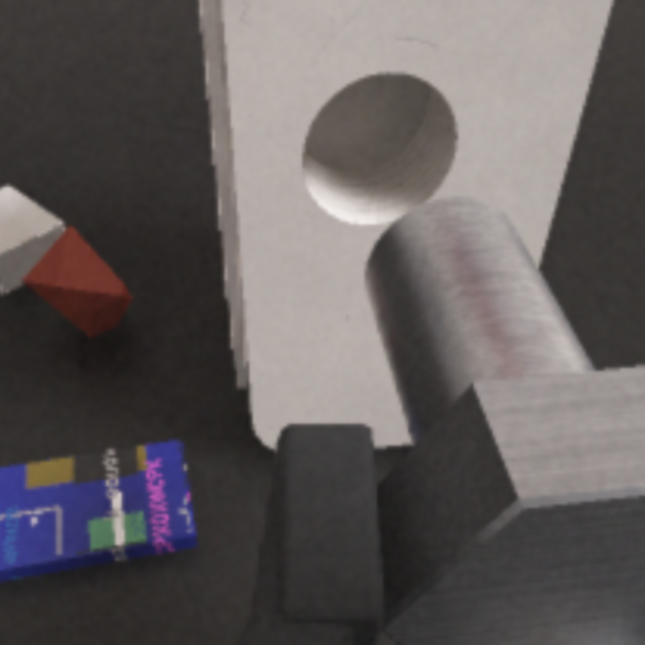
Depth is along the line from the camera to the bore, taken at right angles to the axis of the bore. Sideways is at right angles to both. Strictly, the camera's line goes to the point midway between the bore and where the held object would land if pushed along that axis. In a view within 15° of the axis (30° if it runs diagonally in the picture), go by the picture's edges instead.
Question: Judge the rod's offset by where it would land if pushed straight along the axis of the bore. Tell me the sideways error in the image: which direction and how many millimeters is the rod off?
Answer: Right, 1.6 mm
